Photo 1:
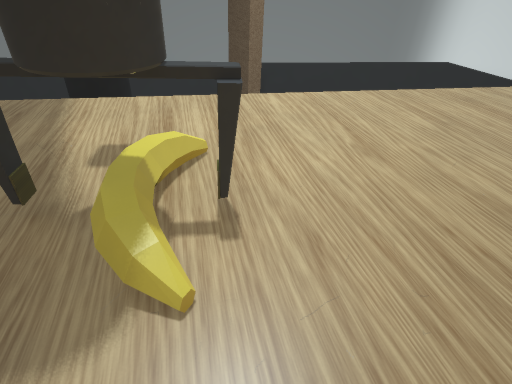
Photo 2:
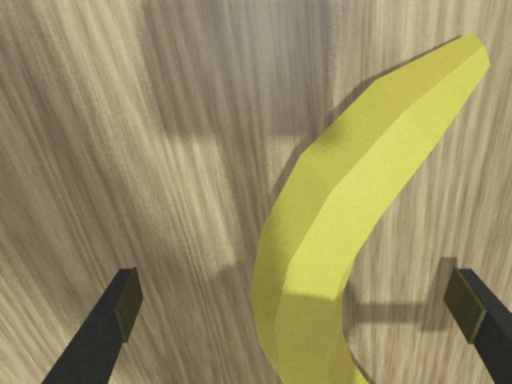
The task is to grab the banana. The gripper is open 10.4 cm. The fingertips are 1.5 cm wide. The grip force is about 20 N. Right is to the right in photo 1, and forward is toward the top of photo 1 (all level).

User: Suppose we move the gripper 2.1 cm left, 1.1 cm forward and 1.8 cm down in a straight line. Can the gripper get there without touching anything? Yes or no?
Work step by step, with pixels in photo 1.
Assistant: Path of the gripper's tip: [127, 195] to [106, 206]
Height above the table: 0.8 cm to -1.0 cm
After 1.3 cm, a finger hits the table at [204, 191].
Answer: No
